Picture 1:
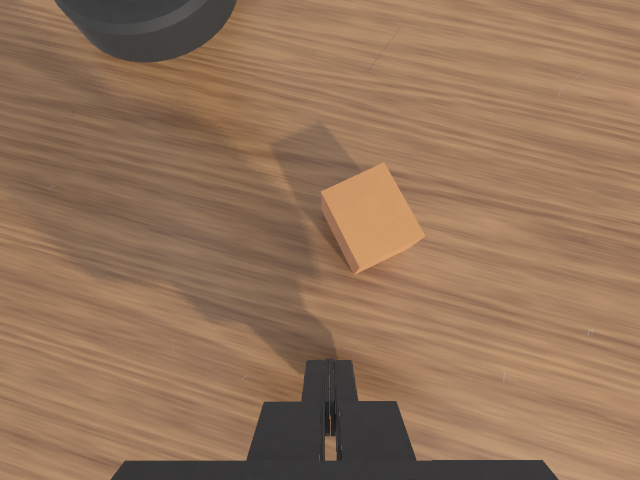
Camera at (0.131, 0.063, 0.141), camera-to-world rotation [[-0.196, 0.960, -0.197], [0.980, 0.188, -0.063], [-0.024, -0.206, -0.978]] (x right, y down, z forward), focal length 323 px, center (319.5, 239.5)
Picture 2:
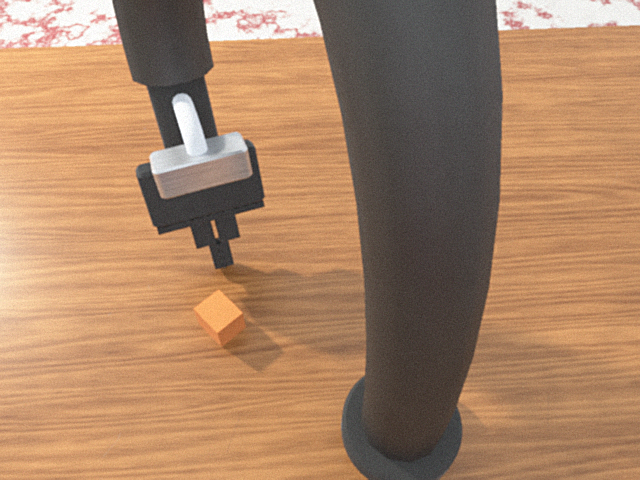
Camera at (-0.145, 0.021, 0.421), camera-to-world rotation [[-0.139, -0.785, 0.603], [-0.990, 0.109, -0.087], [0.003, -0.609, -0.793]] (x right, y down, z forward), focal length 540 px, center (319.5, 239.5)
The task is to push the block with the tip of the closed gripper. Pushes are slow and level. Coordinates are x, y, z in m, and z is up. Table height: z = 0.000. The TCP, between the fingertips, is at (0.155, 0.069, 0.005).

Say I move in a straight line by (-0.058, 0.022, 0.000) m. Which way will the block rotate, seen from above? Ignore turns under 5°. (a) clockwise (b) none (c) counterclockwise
c

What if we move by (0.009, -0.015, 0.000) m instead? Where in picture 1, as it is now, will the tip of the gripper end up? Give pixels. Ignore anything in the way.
(288, 387)
